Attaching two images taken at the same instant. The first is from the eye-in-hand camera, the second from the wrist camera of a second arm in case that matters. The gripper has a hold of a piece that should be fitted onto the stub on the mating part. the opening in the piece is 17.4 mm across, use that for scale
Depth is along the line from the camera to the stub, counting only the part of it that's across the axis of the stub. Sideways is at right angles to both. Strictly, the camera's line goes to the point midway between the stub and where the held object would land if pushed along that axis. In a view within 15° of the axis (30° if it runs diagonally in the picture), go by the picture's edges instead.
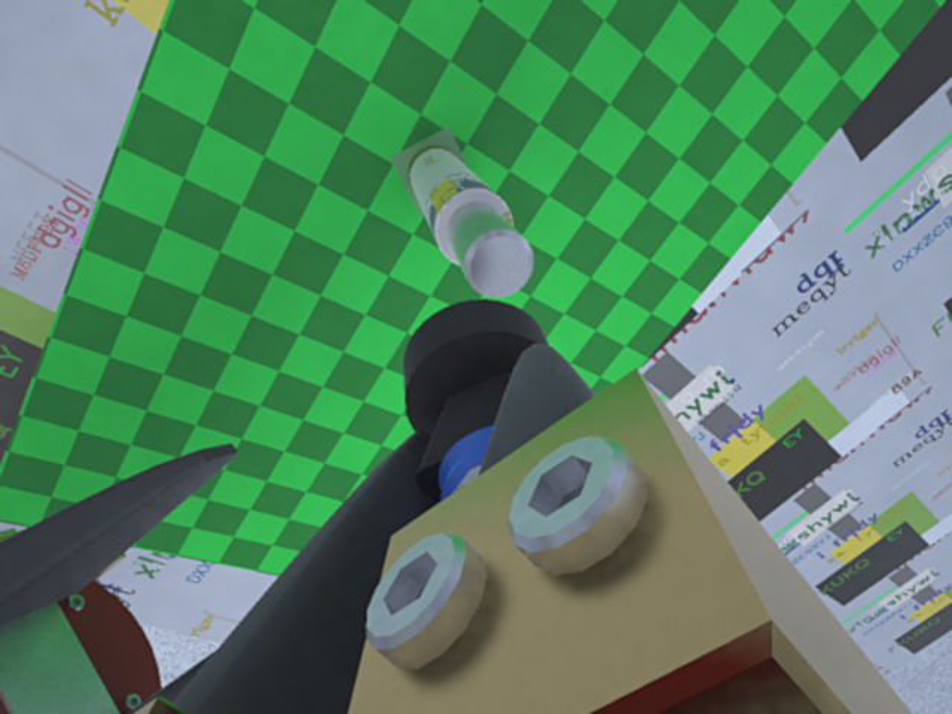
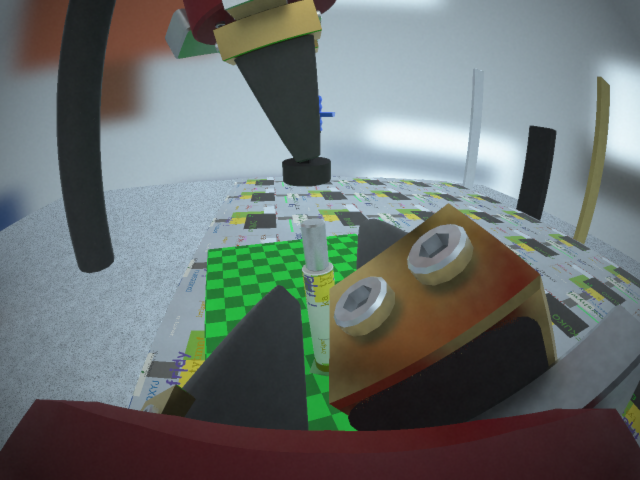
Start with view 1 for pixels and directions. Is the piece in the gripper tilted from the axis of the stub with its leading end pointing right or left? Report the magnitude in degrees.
6° right
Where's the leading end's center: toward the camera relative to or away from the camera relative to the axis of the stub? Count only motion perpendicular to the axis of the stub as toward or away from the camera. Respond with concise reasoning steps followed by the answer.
View 1: leading end at [476, 363], stub at [500, 265]
View 2: leading end at [306, 179], stub at [312, 221]
Let g be the gap along the axis, d the offset away from view 1's camera, and s the offset to the right in view 1
s ≈ -13.6 mm
In view 1 it looks 11.8 mm out along the axis: 0.36 g + 0.92 d + 0.13 s = 11.8
In view 2 it looks 24.2 mm out along the axis: 0.95 g - 0.08 d + 0.29 s = 24.2
Solving: g = 29.9 mm, d = 3.1 mm
Answer: away
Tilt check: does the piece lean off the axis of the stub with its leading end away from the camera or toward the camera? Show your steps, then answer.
Leading end at [476, 363]
10 mm back along its center line: [484, 396]
If it were straight, that would be at [487, 389]
The difference has a component of 5.1 px away from the camera
At about 5.05 px/mm, that's 5.1 / 5.05 = 1.0 mm
Its back end leans asin(1.0 / 10) = 6° that way, so its leading end points toward the camera
Answer: toward
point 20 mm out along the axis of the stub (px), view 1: [522, 296]
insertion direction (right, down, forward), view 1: [-0.18, -0.43, 0.88]
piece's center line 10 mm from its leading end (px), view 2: [306, 162]
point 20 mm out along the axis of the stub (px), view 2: [309, 191]
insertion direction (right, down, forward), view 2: [0.09, 0.92, 0.37]
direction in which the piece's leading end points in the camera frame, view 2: [0.01, 0.88, 0.48]
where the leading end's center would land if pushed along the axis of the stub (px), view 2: [312, 228]
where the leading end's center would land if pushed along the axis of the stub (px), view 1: [453, 305]
